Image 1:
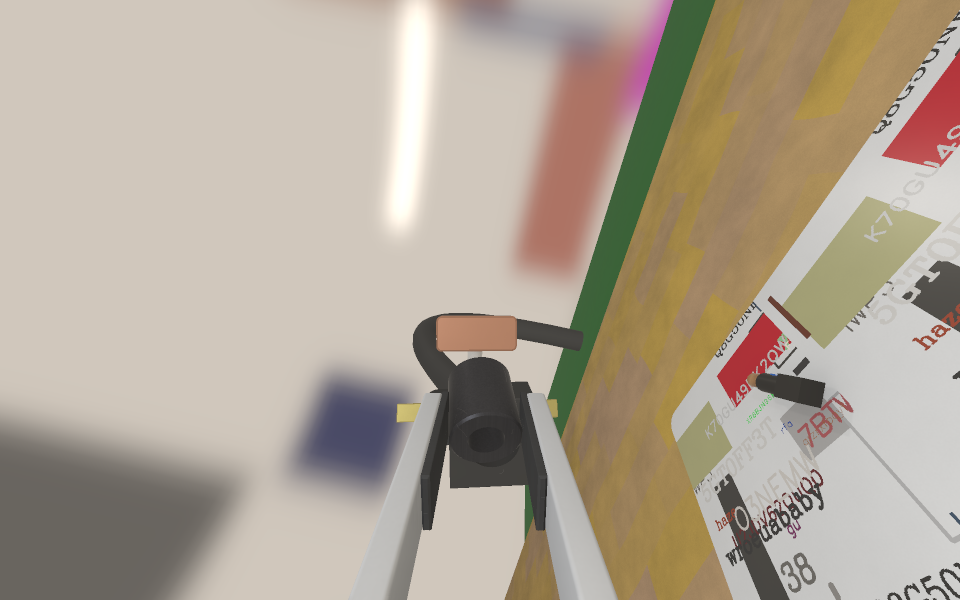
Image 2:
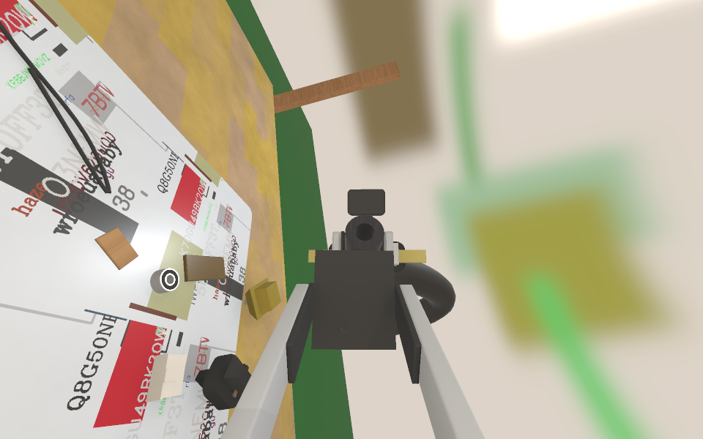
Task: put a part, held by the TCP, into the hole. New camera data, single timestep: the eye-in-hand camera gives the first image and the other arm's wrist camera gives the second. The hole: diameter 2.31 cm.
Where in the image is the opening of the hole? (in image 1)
(493, 443)
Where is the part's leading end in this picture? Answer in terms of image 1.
(479, 381)
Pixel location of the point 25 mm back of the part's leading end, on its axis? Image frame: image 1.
(486, 438)
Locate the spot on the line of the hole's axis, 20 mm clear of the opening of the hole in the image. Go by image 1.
(498, 475)
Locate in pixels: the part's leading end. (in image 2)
(364, 231)
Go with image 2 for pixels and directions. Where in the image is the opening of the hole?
(352, 294)
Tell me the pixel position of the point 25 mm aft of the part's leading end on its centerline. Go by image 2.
(362, 249)
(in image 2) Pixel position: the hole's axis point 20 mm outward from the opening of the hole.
(352, 292)
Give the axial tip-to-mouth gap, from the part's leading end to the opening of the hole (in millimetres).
12.8 mm
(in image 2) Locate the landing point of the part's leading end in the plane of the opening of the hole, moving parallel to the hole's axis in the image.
(365, 227)
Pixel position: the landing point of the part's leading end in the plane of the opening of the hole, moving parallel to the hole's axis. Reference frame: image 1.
(477, 368)
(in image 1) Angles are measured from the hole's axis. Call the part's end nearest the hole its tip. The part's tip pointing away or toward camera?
toward
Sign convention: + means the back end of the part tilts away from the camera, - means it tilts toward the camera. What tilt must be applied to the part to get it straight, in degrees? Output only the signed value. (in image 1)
-18
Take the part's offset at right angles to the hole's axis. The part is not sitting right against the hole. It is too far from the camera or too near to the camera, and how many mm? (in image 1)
Too near to the camera, by 34.8 mm.
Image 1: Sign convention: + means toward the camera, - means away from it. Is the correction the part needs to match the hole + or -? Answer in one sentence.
The correction is -.
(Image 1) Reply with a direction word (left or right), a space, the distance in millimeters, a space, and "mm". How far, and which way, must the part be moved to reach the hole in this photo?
right 2.0 mm
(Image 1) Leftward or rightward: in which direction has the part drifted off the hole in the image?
Leftward
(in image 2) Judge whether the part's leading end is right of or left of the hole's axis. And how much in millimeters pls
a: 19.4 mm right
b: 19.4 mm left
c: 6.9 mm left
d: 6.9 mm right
d
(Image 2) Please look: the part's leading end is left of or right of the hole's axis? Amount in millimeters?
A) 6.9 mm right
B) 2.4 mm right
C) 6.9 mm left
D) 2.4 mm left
A
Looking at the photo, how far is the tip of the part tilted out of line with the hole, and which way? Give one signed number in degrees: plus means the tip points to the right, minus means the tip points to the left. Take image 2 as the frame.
2°
